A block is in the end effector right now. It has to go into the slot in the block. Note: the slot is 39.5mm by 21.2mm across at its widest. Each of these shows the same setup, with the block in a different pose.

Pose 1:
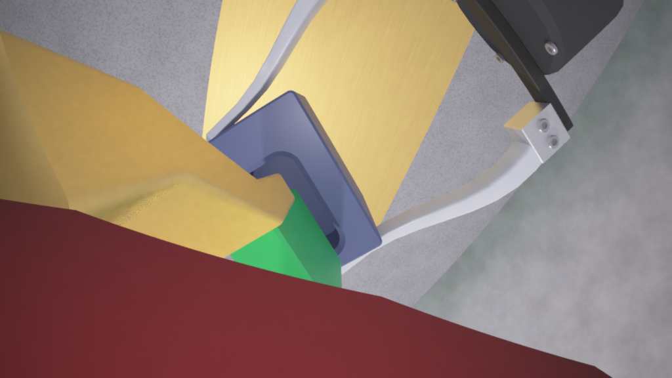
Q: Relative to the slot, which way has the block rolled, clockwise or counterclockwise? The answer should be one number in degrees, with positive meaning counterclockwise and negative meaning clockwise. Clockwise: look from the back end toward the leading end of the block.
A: 0.6
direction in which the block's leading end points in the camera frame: [0.00, -0.19, 0.98]

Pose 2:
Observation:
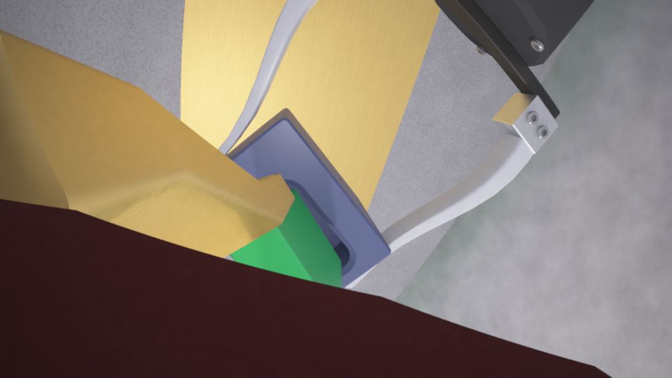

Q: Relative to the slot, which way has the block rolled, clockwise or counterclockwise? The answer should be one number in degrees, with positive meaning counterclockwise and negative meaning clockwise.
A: -6.4
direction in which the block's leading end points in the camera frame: [0.00, -0.19, 0.98]

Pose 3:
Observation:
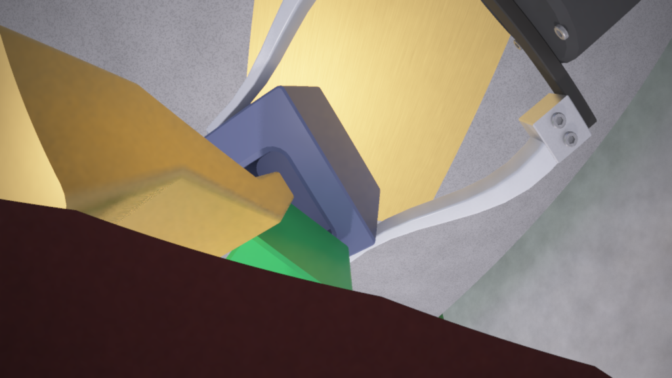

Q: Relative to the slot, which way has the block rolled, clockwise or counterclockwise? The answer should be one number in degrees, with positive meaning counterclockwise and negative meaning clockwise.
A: 20.9
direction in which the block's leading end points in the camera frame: [0.00, -0.19, 0.98]
